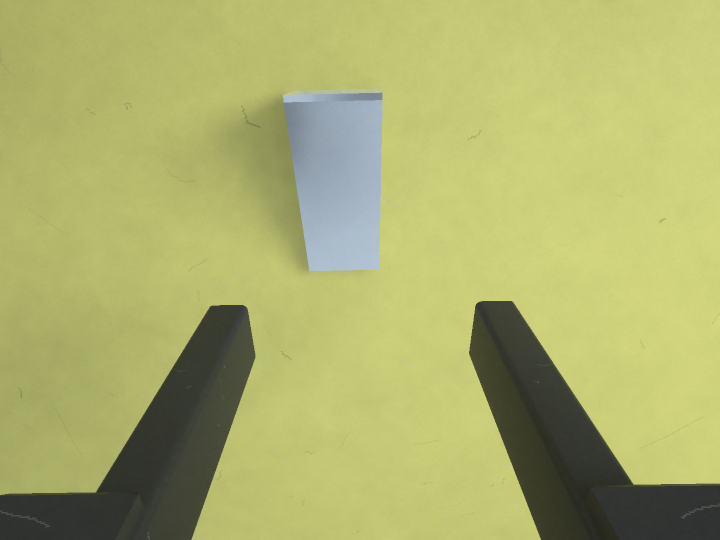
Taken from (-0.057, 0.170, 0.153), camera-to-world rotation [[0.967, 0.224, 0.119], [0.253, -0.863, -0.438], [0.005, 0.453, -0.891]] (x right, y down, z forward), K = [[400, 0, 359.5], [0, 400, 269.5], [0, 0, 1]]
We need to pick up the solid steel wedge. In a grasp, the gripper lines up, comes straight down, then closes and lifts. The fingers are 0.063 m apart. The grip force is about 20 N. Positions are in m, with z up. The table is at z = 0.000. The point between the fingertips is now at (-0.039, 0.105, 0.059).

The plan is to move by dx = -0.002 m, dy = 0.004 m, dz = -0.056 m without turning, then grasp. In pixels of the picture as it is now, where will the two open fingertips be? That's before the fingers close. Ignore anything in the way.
(281, 242) and (437, 240)

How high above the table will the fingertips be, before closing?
0.003 m

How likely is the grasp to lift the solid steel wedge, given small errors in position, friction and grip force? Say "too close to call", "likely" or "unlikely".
likely

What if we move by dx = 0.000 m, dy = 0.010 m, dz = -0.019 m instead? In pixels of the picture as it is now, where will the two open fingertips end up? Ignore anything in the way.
(270, 273) and (467, 270)
